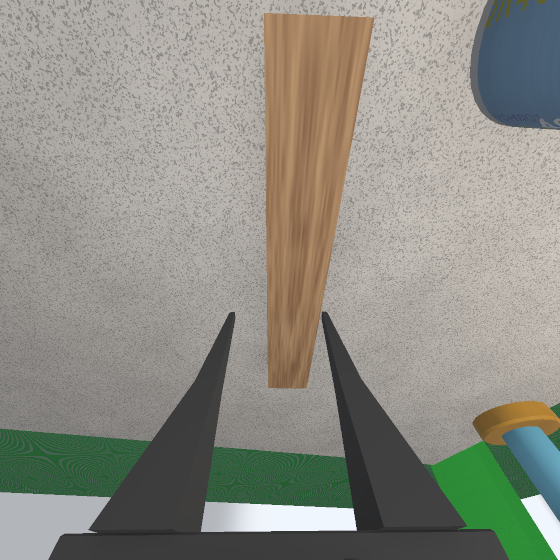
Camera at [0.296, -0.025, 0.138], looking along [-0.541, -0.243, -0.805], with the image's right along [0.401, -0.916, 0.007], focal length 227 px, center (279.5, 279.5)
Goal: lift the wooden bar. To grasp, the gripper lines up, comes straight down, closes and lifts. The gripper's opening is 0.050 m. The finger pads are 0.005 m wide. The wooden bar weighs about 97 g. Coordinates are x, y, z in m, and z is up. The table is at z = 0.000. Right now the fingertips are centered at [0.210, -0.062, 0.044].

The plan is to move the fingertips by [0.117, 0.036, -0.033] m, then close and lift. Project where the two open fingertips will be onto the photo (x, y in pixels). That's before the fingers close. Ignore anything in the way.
[247, 21] and [379, 22]

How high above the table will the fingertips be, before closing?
0.011 m

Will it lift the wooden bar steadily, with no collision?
Yes.

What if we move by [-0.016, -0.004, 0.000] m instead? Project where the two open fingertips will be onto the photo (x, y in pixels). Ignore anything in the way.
[233, 333] and [313, 333]

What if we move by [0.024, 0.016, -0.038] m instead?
[231, 240] and [309, 240]
